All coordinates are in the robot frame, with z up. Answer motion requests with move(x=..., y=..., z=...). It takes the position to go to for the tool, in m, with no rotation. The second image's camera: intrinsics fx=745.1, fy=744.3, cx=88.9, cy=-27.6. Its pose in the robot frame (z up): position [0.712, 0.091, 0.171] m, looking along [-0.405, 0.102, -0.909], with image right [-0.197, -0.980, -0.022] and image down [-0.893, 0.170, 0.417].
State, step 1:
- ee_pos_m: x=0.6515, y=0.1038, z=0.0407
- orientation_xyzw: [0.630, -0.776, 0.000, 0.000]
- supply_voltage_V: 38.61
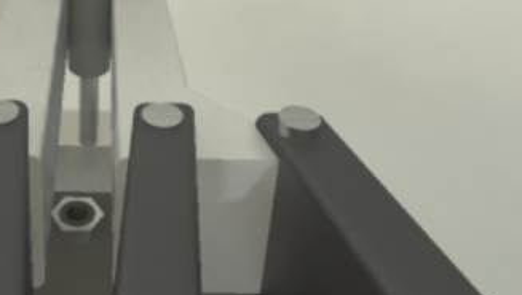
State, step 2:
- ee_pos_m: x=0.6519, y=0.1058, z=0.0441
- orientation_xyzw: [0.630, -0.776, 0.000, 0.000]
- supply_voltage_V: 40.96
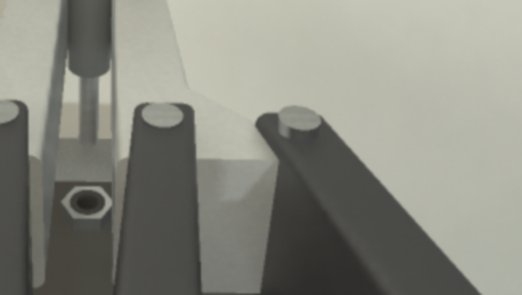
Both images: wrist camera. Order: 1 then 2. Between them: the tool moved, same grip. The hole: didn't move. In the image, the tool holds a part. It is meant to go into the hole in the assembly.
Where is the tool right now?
x=0.6519, y=0.1058, z=0.0441

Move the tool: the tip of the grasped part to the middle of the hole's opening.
move(x=0.6403, y=0.1083, z=0.0481)
